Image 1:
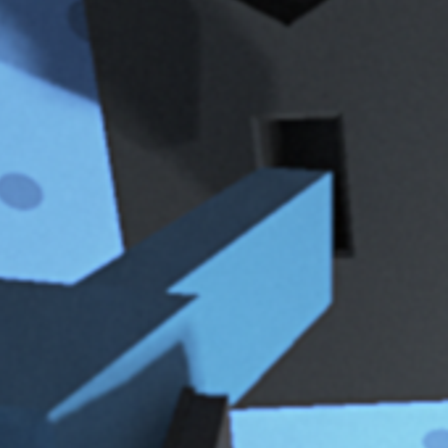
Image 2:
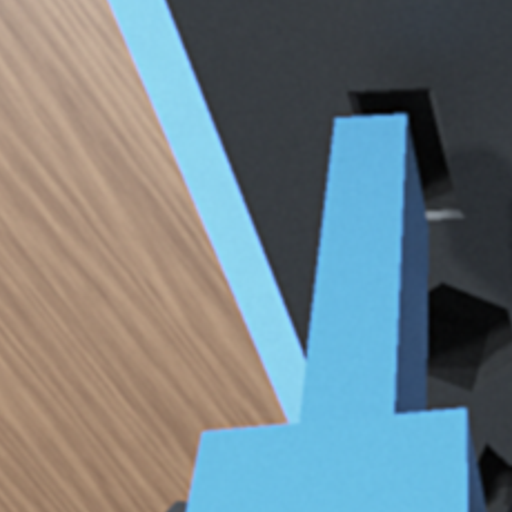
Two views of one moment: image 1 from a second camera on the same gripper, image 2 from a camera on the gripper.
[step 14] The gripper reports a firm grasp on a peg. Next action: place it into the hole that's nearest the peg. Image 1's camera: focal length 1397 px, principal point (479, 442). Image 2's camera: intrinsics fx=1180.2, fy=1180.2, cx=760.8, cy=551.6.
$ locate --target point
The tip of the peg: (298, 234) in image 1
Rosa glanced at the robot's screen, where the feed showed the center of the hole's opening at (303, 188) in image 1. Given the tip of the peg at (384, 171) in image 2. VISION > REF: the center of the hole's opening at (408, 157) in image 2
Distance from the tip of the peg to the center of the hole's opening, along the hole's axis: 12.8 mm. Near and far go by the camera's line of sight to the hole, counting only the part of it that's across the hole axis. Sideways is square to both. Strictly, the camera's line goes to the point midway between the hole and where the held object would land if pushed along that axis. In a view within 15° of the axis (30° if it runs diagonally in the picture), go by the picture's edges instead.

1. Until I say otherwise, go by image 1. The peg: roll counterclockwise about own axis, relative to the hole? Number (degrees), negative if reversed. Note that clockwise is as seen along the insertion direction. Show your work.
Across its tip, its midline runs from (297, 175) to (299, 291)
Matched to the hole, that would run from (293, 175) to (303, 291)
So it's rolled about 4° clockwise
Answer: -4
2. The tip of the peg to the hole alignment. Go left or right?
left
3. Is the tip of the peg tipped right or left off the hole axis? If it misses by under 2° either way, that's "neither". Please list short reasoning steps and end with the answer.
Tip at (298, 234)
50 mm back along its center line: (178, 332)
If it were straight, that would be at (250, 352)
The difference has a component of 75.0 px left
At about 8.29 px/mm, that's 75.0 / 8.29 = 9.0 mm
Its back end leans asin(9.0 / 50) = 10° that way, so its tip points right
Answer: right
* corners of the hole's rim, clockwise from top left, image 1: (257, 121), (336, 117), (348, 252), (272, 255)
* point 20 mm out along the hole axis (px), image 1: (288, 223)
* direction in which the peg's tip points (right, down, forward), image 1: [0.18, -0.38, 0.91]
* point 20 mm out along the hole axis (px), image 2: (382, 215)
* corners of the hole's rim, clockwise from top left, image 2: (354, 97), (427, 93), (457, 213), (389, 215)
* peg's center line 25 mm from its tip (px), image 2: (378, 257)
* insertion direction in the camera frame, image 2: [0.00, -0.71, 0.70]
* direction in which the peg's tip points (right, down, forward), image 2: [-0.18, -0.73, 0.66]
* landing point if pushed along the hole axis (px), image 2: (400, 135)
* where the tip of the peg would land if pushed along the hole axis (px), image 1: (307, 211)
